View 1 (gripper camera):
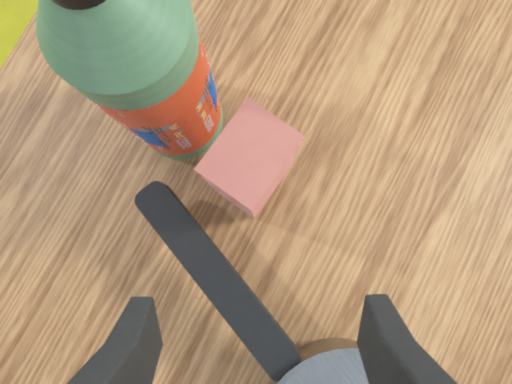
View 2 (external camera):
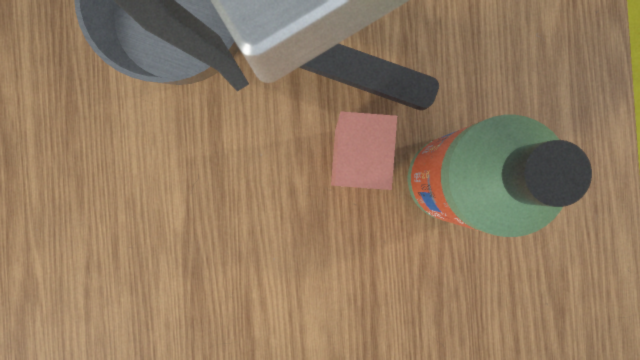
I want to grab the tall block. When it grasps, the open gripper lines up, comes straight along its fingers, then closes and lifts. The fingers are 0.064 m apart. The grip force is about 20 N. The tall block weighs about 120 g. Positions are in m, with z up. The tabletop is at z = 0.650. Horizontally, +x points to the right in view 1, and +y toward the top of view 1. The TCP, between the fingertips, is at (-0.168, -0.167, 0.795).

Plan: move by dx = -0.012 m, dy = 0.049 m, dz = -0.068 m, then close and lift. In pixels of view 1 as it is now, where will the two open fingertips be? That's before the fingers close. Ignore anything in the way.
(174, 192) and (296, 190)

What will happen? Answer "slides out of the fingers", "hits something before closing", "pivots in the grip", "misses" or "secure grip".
slides out of the fingers
